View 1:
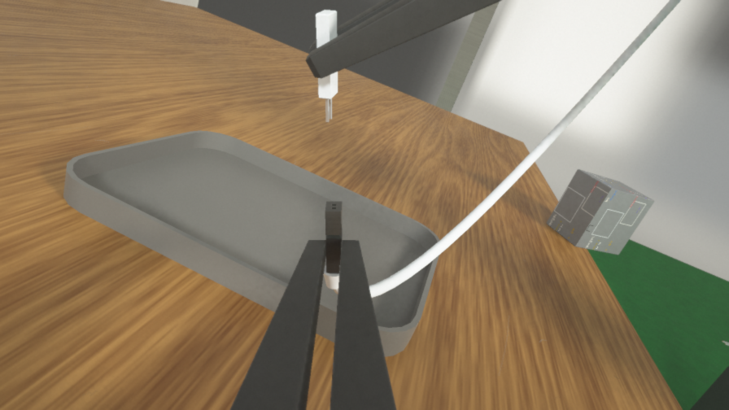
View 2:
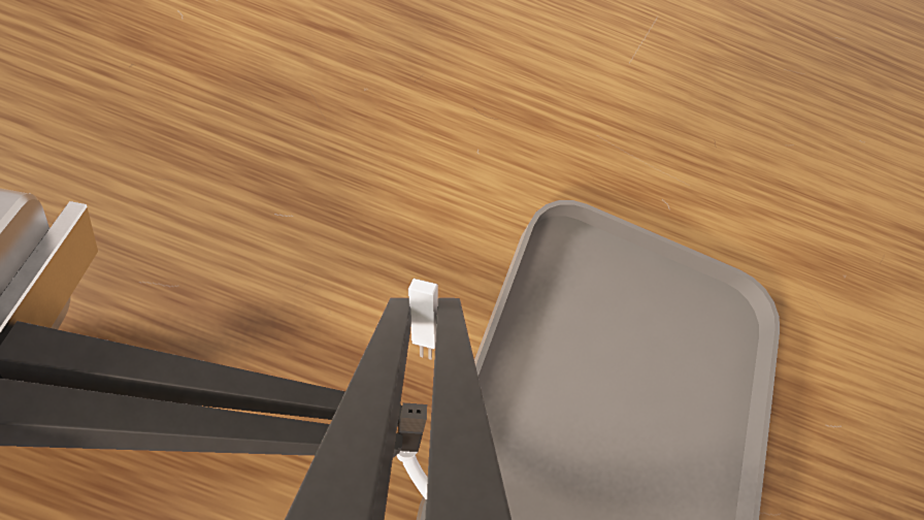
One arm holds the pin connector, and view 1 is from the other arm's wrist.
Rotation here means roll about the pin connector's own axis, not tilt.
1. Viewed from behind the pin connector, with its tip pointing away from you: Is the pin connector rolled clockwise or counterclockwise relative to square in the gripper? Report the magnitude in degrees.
Clockwise, 17°

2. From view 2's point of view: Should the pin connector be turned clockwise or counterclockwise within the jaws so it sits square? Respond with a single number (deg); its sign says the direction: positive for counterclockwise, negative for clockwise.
17
